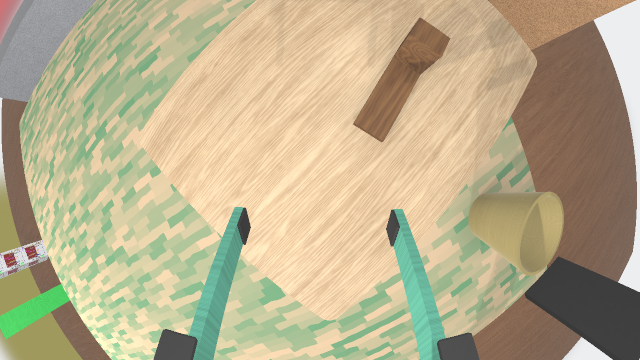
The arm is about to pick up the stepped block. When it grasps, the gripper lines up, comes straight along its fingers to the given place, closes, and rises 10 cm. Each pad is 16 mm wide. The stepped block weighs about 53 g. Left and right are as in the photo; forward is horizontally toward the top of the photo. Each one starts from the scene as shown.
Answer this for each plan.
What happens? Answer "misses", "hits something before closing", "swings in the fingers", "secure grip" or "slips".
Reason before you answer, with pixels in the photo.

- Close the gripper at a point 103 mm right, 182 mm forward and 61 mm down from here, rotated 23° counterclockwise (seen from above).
Open fingertips: (386, 27) and (449, 16)
Their height above the table: 47 mm
Way in: clear.
The fingers overlap it by 22 mm from their tips.
They meet a corner or a slope.
That's too steep for friction to hold.
Answer: slips

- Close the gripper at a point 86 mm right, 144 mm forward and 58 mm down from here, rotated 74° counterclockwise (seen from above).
Open fingertips: (403, 84) and (416, 15)
Their height above the table: 51 mm
Way in: clear.
The fingers overlap it by 18 mm from their tips.
Width at the pads: 29 mm
Once gripped, the pads press on it head-on.
Weight: about 53 g
Center of mass: (408, 65)
The pads can hold that.
Answer: secure grip

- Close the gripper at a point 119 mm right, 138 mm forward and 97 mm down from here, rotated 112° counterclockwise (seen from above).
Open fingertips: (410, 38) and (440, 105)
Their height above the table: 12 mm
Way in: clear.
The fingers overlap it by 39 mm from their tips.
They meet a corner or a slope.
That's too steep for friction to hold.
Answer: slips

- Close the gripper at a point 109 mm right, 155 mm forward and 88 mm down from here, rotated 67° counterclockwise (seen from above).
Open fingertips: (408, 83) and (428, 27)
Their height above the table: 21 mm
Way in: clear.
The fingers overlap it by 43 mm from their tips.
Width at the pads: 28 mm
Once gripped, the pads press on it head-on.
Weight: about 53 g
Center of mass: (408, 65)
The pads can hold that.
Answer: secure grip

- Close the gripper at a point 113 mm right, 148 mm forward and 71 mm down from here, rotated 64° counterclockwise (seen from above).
Open fingertips: (416, 83) and (440, 26)
Their height above the table: 38 mm
Way in: clear.
The fingers overlap it by 25 mm from their tips.
Width at the pads: 27 mm
Once gripped, the pads press on it head-on.
Weight: about 53 g
Center of mass: (408, 65)
The pads can hold that.
Answer: secure grip

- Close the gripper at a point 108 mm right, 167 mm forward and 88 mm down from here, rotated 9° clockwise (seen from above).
Open fingertips: (380, 33) and (449, 54)
Their height above the table: 21 mm
Way in: clear.
The fingers overlap it by 52 mm from their tips.
Width at the pads: 40 mm
Once gripped, the pads press on it head-on.
Weight: about 53 g
Center of mass: (408, 65)
The pads can hold that.
Answer: secure grip
